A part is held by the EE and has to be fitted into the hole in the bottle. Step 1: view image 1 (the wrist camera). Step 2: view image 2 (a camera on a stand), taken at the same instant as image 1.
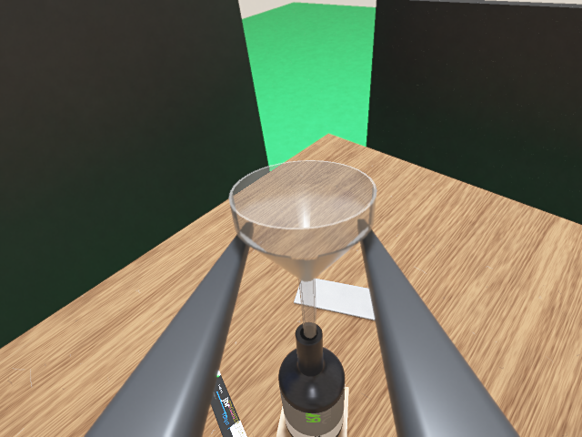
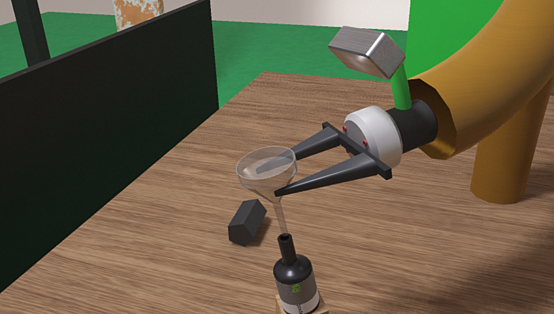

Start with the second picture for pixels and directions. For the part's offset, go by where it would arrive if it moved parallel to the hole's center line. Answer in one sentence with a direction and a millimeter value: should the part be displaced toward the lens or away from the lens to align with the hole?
It should be displaced 1.1 mm toward the lens.
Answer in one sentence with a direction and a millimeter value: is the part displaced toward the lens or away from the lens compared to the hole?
It is displaced 1.1 mm away from the lens.
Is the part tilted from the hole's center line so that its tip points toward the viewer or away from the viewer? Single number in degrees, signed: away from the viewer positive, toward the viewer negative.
0
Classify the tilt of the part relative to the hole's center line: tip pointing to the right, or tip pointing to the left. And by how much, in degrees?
Right, 1°
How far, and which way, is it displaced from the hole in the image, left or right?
1.4 mm right
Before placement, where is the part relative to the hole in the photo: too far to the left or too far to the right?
It's too far to the right.
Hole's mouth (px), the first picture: [308, 332]
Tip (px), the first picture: [310, 332]
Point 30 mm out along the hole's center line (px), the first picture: [305, 287]
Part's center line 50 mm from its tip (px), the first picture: [305, 246]
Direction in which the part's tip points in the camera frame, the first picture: [0.07, 0.84, 0.53]
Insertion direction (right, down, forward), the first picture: [0.07, 0.83, 0.55]
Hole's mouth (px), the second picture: [284, 237]
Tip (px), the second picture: [285, 234]
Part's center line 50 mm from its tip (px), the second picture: [272, 187]
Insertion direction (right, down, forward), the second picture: [0.21, 0.85, 0.49]
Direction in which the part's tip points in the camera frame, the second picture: [0.22, 0.84, 0.49]
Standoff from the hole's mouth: 2.3 mm
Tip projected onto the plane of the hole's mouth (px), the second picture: [285, 236]
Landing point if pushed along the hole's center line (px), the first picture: [310, 335]
